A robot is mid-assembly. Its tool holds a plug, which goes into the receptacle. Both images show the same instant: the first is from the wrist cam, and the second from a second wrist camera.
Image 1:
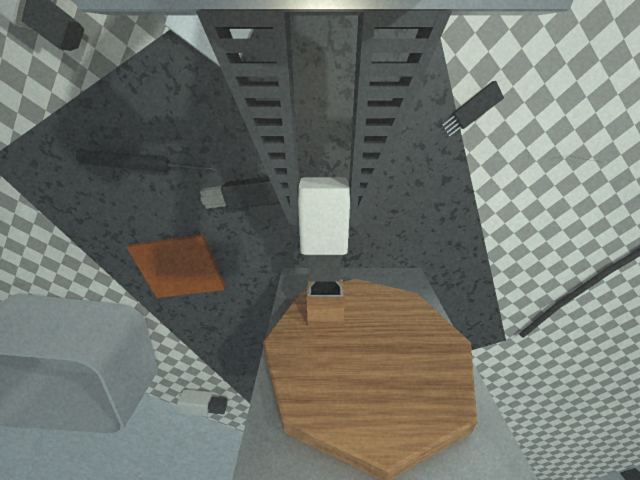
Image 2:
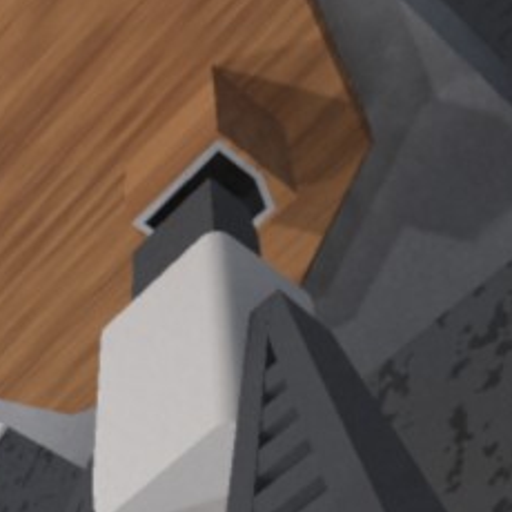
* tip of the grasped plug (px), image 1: (324, 275)
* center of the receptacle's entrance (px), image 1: (325, 288)
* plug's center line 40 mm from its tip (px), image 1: (324, 199)
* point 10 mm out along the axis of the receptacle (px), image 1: (325, 272)
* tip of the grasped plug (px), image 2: (201, 236)
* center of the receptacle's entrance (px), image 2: (210, 209)
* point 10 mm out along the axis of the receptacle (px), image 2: (214, 251)
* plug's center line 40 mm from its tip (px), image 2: (215, 459)
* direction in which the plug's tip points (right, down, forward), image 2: [-0.09, -0.60, 0.80]
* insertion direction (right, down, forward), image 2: [-0.09, -0.60, 0.80]
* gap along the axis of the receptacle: 10.5 mm
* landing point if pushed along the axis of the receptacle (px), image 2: (198, 193)
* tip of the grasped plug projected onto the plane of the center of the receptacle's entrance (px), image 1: (324, 291)

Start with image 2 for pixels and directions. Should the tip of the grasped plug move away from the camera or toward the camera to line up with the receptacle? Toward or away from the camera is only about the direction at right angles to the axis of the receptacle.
away

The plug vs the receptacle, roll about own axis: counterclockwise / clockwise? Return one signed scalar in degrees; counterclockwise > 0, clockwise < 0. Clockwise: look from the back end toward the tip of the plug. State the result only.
0.0

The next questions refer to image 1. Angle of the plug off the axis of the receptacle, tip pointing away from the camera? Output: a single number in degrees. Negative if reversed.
0.0
